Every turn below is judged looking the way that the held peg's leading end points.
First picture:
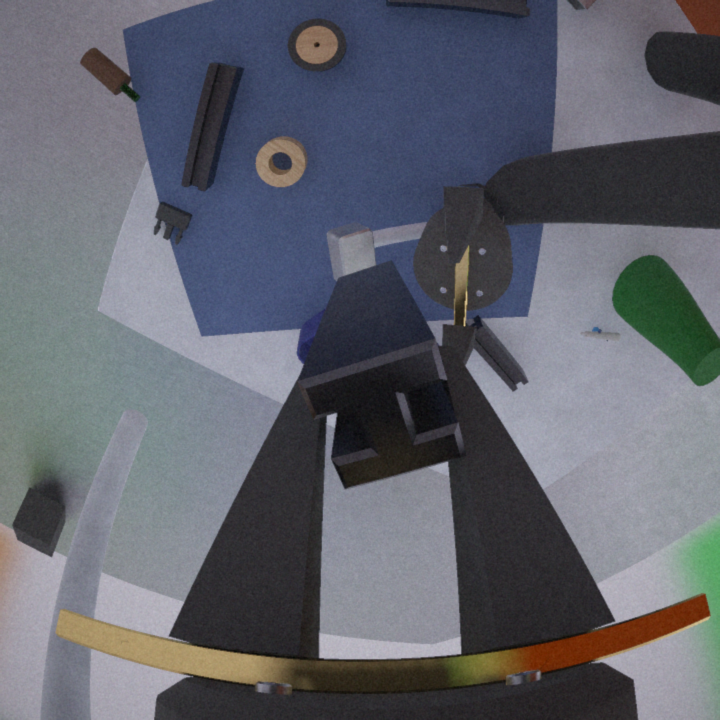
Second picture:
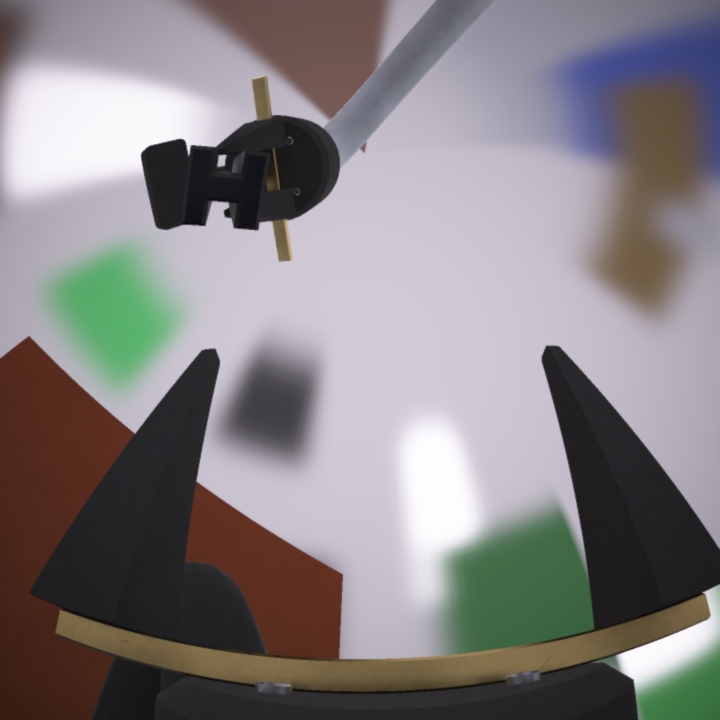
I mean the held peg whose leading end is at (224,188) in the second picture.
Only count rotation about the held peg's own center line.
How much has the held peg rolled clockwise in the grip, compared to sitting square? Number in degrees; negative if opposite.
-18
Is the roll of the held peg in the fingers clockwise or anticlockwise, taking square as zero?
Anticlockwise
